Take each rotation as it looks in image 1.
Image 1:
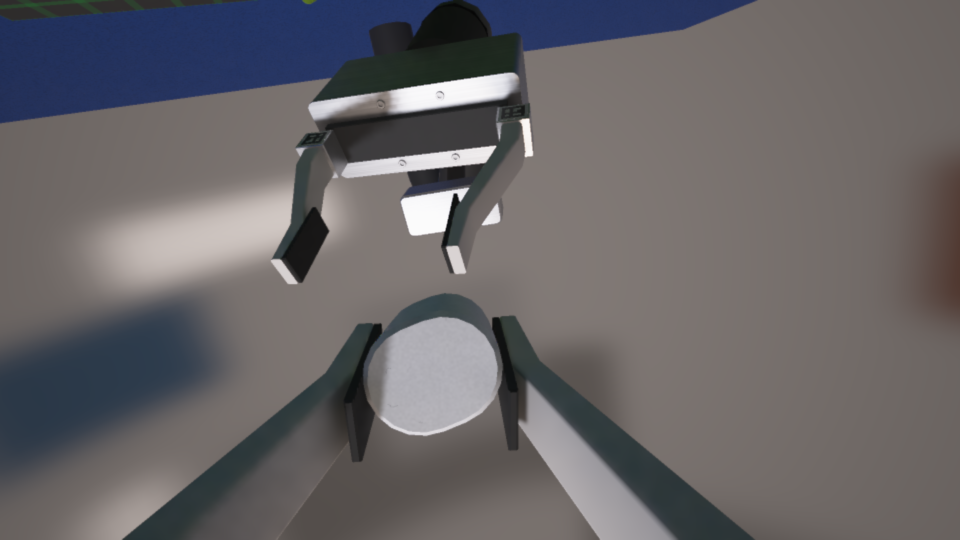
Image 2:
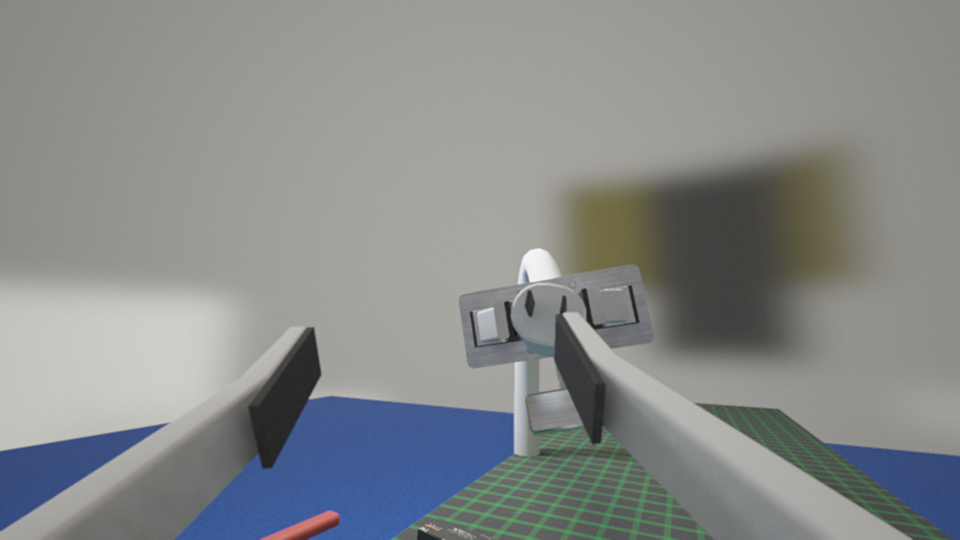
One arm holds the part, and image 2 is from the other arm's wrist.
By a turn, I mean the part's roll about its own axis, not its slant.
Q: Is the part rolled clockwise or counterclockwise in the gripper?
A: counterclockwise

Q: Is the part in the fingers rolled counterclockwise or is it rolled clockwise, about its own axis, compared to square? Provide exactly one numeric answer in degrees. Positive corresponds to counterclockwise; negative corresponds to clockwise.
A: 19.4

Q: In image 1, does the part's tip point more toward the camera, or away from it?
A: away
